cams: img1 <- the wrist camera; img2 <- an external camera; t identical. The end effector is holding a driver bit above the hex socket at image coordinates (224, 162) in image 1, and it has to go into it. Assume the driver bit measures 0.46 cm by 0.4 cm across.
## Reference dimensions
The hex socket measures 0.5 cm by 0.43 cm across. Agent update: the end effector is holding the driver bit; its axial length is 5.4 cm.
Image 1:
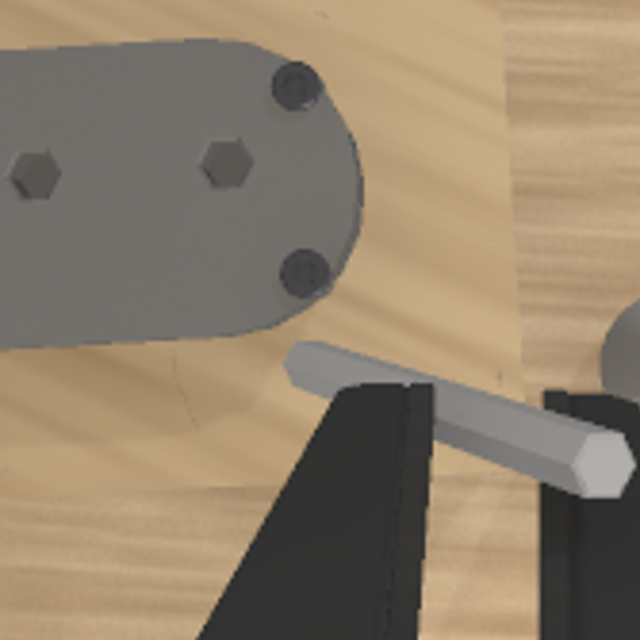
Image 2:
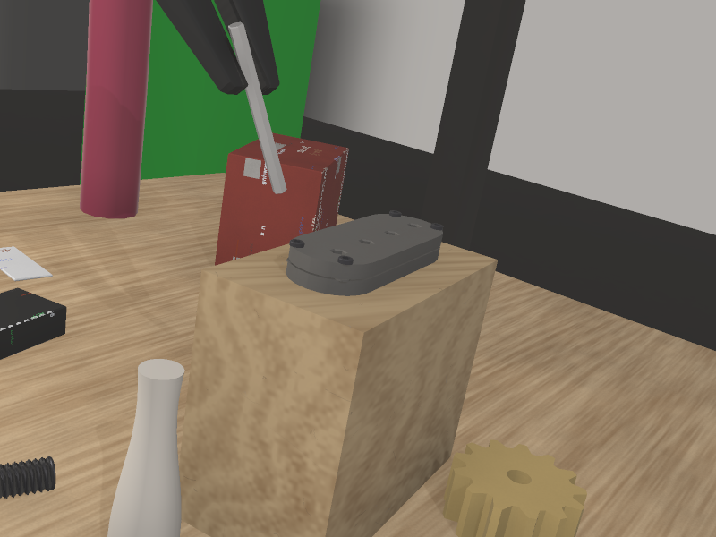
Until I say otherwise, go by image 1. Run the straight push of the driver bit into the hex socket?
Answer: Not yet. Tilt the driver bit's back end 26 deg left and 6 deg toward the top of the picture, pivoting on its tip. Twist it 6 deg counterclockwise, as seen from its back end. Shift the driver bit 10 mm left and 19 mm toward the top of the picture. Then guide it straight in.
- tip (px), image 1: (305, 363)
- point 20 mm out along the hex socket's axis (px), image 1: (192, 140)
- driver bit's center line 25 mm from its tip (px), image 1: (418, 402)
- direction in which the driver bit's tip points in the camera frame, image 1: [-0.40, -0.01, 0.92]
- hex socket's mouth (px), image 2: (338, 251)
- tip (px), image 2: (280, 190)
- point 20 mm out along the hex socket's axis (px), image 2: (348, 191)
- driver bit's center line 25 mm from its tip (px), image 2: (261, 119)
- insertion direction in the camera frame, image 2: [-0.17, 0.93, 0.31]
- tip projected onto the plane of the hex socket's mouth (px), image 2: (273, 238)
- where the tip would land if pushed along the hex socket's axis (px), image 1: (322, 362)
